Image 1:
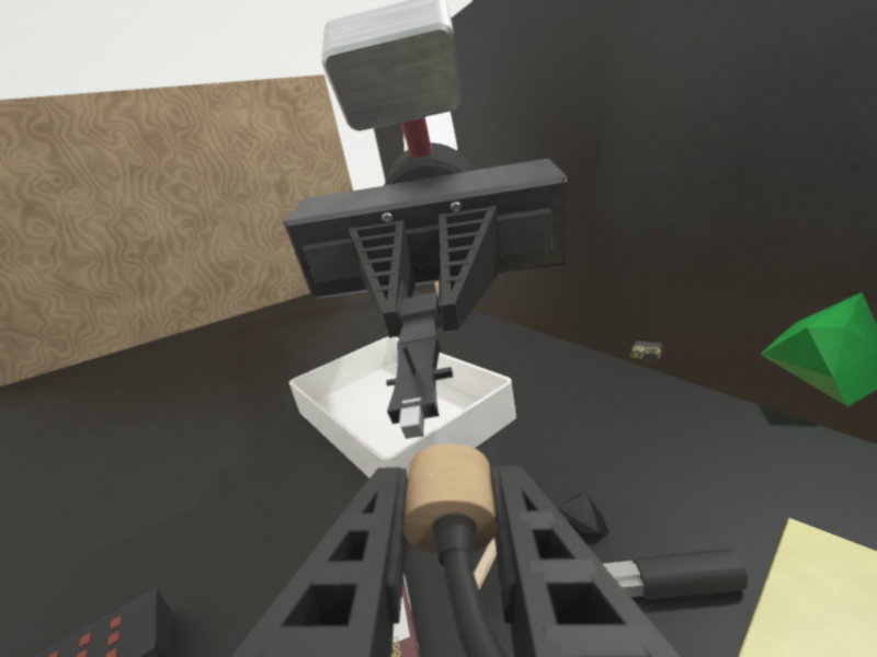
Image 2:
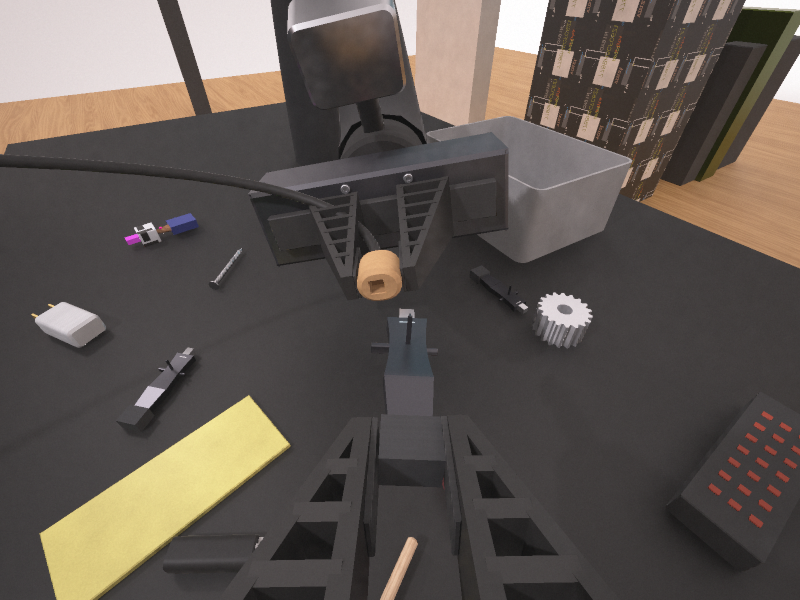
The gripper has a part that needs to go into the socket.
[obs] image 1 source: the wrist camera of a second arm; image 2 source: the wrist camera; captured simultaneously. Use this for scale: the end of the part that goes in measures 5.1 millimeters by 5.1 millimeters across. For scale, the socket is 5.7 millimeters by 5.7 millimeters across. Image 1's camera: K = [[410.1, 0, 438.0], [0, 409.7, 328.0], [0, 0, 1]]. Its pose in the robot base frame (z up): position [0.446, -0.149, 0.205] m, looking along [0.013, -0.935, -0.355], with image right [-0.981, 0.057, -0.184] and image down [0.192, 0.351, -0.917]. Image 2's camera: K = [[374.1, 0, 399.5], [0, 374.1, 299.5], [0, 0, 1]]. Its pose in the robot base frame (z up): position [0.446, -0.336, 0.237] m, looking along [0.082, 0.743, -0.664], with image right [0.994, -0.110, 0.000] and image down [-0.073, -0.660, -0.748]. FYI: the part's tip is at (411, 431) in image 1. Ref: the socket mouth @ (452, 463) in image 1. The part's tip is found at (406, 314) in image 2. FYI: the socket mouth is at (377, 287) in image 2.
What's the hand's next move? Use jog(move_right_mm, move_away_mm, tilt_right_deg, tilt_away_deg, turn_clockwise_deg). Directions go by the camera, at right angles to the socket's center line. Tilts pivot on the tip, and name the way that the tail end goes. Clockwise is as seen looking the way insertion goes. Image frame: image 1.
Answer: jog(10.0, -4.6, 0, 7, -13)
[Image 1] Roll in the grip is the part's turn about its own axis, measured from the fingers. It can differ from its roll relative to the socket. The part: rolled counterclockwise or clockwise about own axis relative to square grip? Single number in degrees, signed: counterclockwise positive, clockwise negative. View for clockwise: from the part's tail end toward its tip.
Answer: -5
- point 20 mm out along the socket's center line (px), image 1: (450, 406)
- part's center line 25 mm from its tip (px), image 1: (416, 369)
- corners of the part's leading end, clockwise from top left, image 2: (399, 308), (414, 309), (413, 321), (398, 320)
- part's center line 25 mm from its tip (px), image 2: (407, 357)
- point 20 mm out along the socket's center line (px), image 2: (375, 319)
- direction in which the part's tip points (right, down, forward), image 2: [0.00, -0.48, 0.87]
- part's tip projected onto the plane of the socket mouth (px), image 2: (404, 291)
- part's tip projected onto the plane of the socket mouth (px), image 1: (407, 477)
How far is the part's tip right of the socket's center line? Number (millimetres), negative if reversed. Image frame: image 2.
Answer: 10.8
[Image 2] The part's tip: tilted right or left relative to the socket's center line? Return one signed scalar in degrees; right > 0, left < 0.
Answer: 1
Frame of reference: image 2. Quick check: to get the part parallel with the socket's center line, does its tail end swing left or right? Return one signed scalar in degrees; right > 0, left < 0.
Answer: 1
